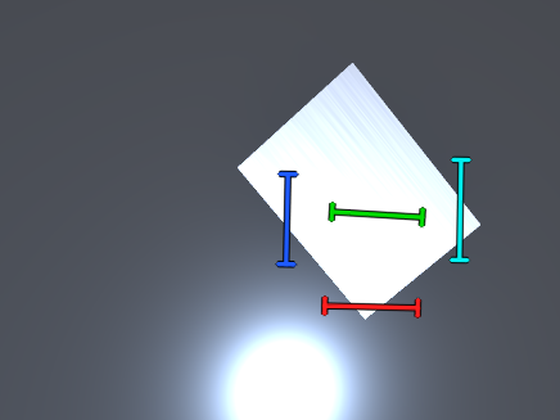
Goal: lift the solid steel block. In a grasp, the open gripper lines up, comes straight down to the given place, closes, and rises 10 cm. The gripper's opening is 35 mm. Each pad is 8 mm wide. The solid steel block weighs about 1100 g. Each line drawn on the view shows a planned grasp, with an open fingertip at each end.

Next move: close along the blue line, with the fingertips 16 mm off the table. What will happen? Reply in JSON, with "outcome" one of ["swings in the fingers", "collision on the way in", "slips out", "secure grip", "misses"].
{"outcome": "collision on the way in"}
